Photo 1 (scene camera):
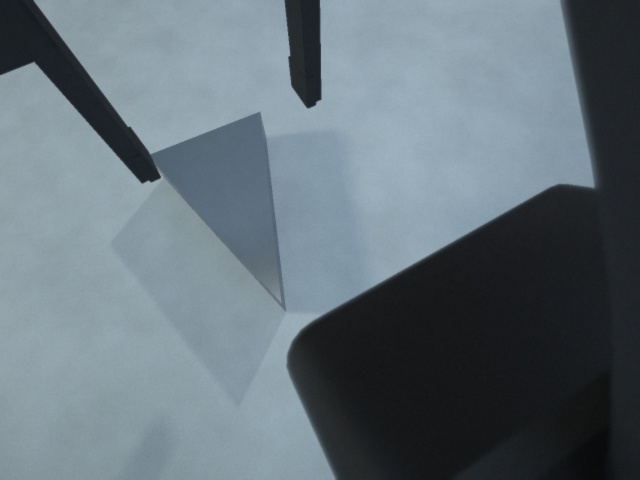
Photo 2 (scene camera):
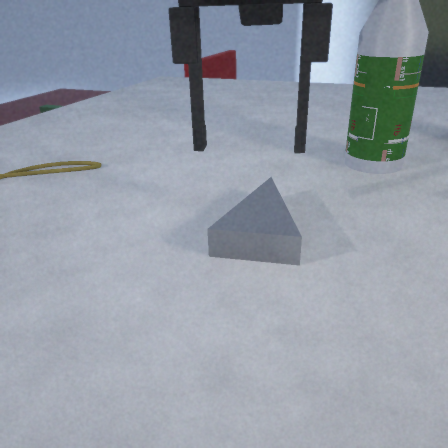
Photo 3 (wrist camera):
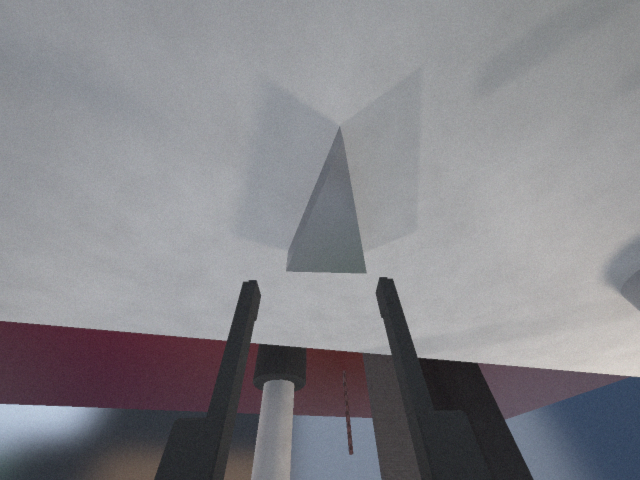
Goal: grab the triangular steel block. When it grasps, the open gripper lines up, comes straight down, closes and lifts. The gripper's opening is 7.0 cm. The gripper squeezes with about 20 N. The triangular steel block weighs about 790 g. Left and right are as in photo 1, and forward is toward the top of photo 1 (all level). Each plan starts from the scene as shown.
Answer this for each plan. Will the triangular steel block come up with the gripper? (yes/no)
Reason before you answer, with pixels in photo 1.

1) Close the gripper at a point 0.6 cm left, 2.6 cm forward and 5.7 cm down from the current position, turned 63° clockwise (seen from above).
Open fingertips: (200, 127) and (292, 180)
Their height above the table: 1.7 cm
Way in: clear.
The fingers overlap it by 0.8 cm from their tips.
They meet a corner or a slope.
That's too steep for friction to hold.
Answer: no

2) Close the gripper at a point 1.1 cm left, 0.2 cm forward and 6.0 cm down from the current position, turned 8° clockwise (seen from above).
Open fingertips: (176, 212) and (290, 172)
Their height above the table: 1.4 cm
Way in: clear.
The fingers overlap it by 1.1 cm from their tips.
Width at the pads: 5.1 cm
Once gripped, the pads press on it about 15° from head-on.
Weight: about 790 g
Center of mass: (232, 193), 0.1 cm horizontally from the middle of where it's gripped
The pads can hold that.
Answer: yes

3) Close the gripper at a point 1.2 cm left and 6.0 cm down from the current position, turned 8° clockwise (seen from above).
Open fingertips: (175, 215) and (289, 175)
Their height above the table: 1.4 cm
Way in: clear.
The fingers overlap it by 1.1 cm from their tips.
Width at the pads: 5.0 cm
Once gripped, the pads press on it about 15° from head-on.
Weight: about 790 g
Center of mass: (232, 193), 0.2 cm horizontally from the middle of where it's gripped
The pads can hold that.
Answer: yes
